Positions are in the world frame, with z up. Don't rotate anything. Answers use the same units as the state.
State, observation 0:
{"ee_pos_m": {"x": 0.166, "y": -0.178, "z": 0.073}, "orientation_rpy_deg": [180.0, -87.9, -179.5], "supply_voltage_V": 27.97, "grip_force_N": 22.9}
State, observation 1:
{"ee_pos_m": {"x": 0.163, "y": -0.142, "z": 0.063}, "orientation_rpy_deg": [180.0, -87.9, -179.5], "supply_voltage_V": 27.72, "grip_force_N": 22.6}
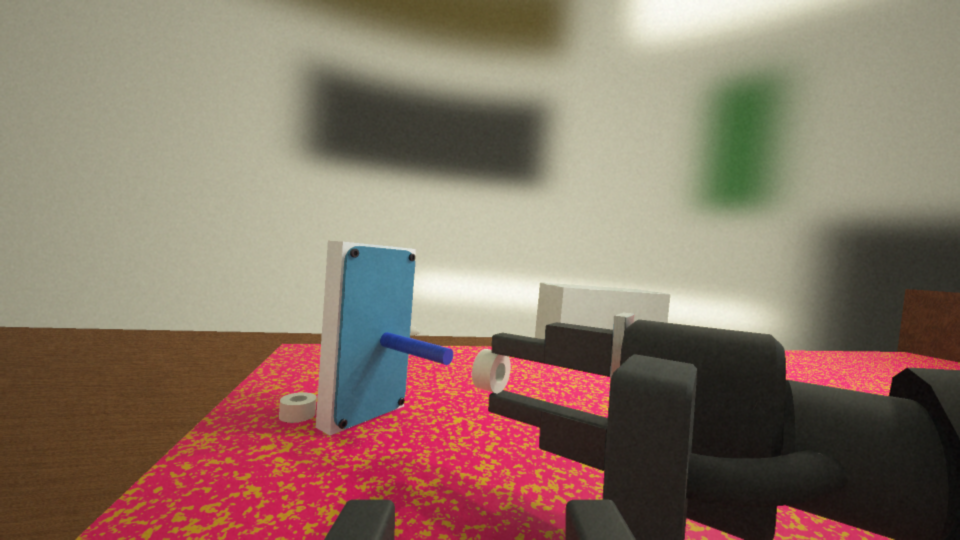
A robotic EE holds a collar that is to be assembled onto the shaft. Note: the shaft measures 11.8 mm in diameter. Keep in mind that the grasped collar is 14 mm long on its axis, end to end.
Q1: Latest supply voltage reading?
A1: 27.72 V
